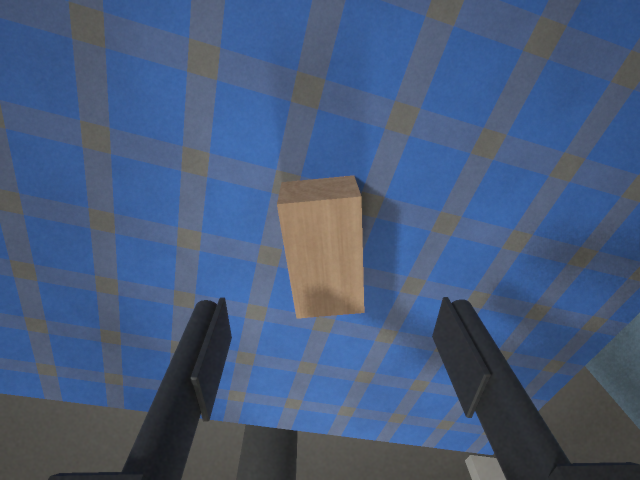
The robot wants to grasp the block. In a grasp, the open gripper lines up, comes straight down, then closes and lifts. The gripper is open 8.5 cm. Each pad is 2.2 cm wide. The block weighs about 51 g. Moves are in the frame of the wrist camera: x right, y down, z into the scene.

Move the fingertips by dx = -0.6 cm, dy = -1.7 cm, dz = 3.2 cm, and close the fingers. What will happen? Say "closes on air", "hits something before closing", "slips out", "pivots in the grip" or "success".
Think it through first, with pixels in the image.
Open fingertips: [235, 269] and [402, 269]
Their height above the table: 3.6 cm
Way in: clear.
Between the pads: nothing. They close 0.6 cm short of it.
Answer: closes on air

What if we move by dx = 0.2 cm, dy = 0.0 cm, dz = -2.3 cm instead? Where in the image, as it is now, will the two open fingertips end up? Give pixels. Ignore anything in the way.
[215, 334] and [467, 333]

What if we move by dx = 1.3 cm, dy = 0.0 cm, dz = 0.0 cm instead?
[260, 318] and [467, 317]
